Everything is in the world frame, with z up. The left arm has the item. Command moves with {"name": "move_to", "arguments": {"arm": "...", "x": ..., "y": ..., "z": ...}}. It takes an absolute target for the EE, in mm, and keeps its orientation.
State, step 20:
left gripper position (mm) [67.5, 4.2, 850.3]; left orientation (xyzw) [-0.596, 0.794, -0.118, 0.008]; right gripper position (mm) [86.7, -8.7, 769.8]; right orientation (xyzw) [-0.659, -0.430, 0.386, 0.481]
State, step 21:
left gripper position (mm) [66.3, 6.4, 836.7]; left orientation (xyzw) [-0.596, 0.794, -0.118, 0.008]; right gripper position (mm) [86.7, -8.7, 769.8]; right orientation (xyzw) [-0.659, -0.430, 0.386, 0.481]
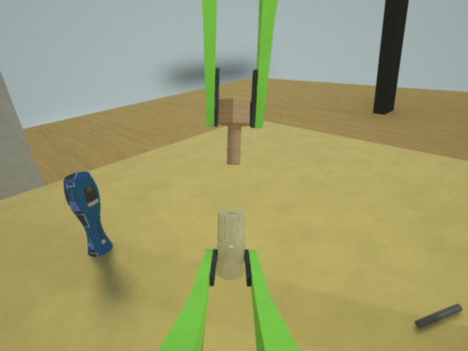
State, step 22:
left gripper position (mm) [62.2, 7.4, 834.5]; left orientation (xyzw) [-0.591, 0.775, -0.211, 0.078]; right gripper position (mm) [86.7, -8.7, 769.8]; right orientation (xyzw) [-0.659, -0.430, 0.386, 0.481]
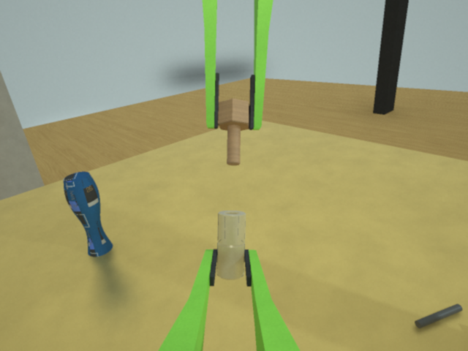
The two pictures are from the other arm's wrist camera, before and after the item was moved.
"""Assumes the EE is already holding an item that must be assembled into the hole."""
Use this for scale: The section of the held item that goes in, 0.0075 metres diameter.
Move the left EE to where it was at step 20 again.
{"name": "move_to", "arguments": {"arm": "left", "x": 67.5, "y": 4.2, "z": 850.3}}
